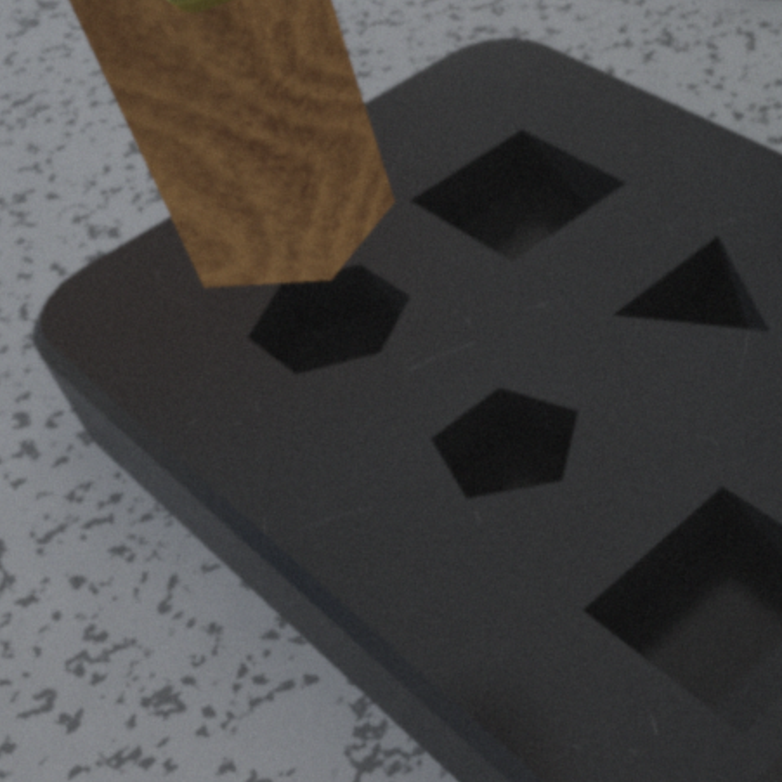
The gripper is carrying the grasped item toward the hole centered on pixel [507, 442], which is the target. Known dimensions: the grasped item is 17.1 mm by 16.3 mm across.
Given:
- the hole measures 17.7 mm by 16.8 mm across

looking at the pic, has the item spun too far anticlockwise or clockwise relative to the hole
clockwise

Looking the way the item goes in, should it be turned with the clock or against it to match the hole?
Against it

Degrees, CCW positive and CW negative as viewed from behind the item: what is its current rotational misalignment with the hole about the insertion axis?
-13°

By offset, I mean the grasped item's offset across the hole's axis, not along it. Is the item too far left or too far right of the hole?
left

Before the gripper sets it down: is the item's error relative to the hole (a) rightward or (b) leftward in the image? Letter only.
b

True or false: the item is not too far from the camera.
True

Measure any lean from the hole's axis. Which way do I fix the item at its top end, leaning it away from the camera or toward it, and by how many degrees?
Toward the camera, 2°

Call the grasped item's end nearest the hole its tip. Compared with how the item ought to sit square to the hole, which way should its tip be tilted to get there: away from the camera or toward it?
Away from the camera
